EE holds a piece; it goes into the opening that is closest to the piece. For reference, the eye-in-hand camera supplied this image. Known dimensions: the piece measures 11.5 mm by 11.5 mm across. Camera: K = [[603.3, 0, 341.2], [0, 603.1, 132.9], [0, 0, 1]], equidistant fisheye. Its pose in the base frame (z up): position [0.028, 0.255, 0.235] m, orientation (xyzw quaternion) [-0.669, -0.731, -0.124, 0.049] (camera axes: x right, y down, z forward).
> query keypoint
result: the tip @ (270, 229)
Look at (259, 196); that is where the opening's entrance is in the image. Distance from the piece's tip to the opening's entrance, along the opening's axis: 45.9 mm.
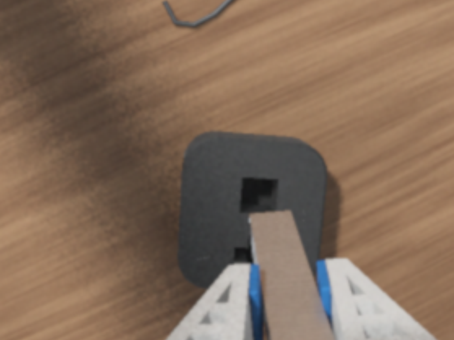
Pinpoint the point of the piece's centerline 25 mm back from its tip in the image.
(280, 271)

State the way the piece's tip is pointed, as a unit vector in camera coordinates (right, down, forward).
[-0.20, -0.26, 0.94]

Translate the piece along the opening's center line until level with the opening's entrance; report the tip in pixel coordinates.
(254, 195)

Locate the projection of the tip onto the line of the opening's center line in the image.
(276, 231)

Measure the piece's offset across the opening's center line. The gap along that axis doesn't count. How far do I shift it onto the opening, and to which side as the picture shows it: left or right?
1.4 mm to the right

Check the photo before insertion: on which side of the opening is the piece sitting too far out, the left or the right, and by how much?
The left, 1.4 mm

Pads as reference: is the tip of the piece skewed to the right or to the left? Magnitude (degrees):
Left, 5°

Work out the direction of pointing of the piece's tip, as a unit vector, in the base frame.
[-0.15, 0.02, -0.99]

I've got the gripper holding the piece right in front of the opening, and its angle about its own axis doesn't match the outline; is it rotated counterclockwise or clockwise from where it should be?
It's rotated 9° counterclockwise from where it should be.

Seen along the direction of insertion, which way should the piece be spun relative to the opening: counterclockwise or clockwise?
It should be spun clockwise.

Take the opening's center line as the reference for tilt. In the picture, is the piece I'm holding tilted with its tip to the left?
No

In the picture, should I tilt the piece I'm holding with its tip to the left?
Yes

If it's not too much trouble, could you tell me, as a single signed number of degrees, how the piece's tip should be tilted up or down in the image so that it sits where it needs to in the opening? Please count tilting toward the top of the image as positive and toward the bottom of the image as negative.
-8°

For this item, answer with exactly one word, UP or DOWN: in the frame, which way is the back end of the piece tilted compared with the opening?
DOWN

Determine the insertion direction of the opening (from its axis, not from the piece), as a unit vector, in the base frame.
[0.00, 0.00, -1.00]

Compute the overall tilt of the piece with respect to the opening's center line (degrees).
9°
